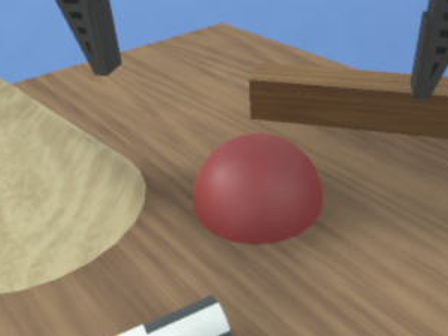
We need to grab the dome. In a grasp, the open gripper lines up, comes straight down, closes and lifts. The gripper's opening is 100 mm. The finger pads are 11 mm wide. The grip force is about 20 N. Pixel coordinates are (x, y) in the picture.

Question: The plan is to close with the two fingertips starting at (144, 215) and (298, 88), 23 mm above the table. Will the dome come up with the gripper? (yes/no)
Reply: no
